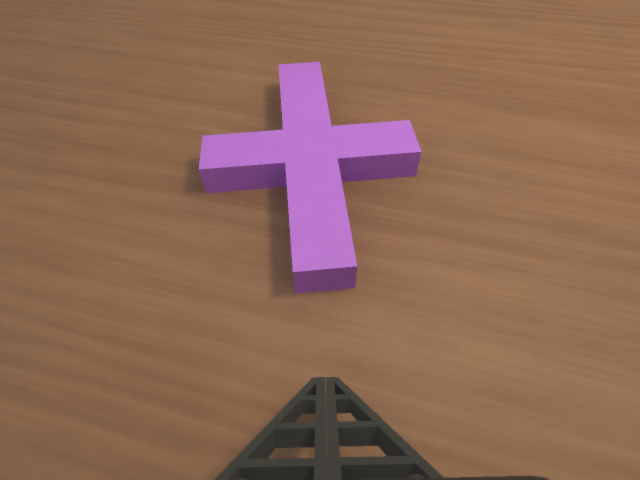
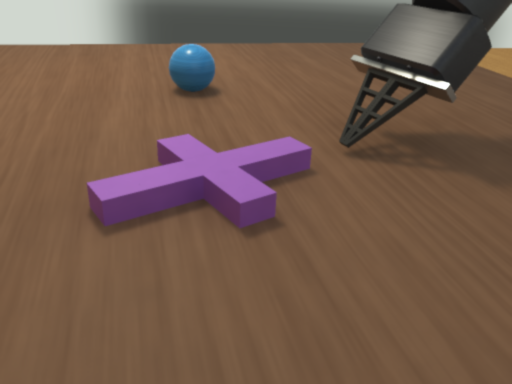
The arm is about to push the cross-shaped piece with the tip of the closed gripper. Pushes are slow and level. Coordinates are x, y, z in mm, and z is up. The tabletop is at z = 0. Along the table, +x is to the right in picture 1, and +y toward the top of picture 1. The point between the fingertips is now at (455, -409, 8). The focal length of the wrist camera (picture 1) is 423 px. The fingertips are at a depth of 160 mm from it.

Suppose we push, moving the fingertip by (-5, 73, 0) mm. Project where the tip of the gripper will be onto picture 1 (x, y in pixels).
(314, 232)

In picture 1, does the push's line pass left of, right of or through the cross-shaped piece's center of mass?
Through it

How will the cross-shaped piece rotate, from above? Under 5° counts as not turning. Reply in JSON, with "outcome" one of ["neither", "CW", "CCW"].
{"outcome": "neither"}
